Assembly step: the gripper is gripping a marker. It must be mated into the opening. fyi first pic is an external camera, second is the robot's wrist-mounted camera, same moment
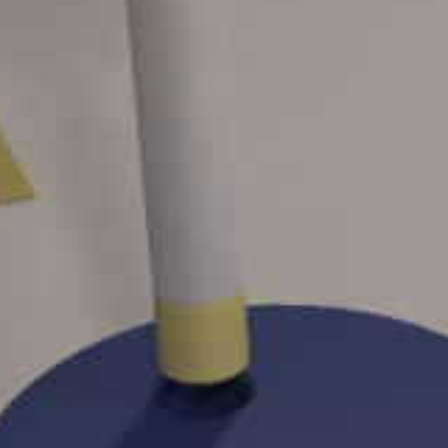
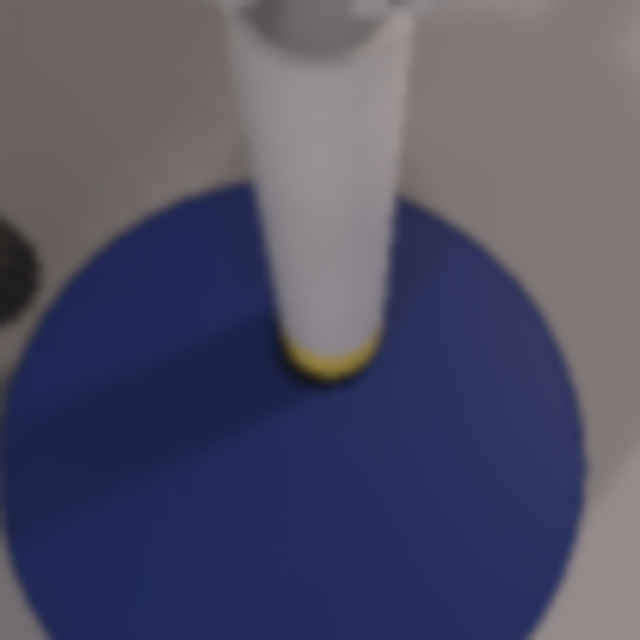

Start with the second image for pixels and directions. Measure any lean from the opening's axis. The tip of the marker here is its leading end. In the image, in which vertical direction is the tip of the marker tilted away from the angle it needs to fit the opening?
Down
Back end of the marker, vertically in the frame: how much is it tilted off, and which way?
4°, up
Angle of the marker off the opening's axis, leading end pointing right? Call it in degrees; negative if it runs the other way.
-2
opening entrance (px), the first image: (203, 389)
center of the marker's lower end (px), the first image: (204, 366)
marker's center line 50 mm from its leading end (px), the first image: (179, 57)
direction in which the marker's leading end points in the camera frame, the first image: [0.04, 0.91, 0.42]
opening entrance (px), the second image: (325, 336)
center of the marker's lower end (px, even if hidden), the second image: (332, 328)
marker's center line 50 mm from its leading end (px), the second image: (328, 236)
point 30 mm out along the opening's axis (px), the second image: (313, 304)
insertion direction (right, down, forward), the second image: [0.01, 0.13, 0.99]
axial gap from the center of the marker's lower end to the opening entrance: 3 mm
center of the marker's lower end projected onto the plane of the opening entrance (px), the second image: (333, 331)
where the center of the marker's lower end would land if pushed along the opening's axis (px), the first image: (205, 384)
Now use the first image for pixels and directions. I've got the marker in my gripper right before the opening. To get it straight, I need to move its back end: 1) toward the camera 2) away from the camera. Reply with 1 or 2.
1
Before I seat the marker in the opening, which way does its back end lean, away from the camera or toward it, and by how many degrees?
Away from the camera, by 4 degrees.
